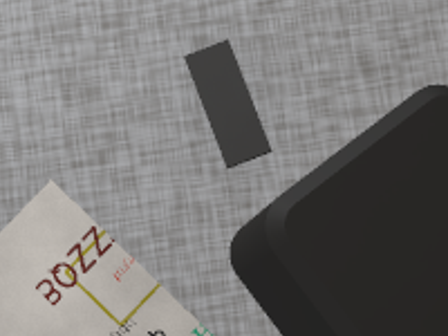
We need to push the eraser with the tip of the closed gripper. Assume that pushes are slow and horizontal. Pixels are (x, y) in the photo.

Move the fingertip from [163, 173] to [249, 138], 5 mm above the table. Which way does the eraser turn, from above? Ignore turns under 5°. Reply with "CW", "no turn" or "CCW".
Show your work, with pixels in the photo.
In the photo, it goes mostly right.
The center of mass is at [228, 104].
The push's line passes below the center of mass.
Pushing right, below the center of mass, turns it counterclockwise.
Answer: CCW
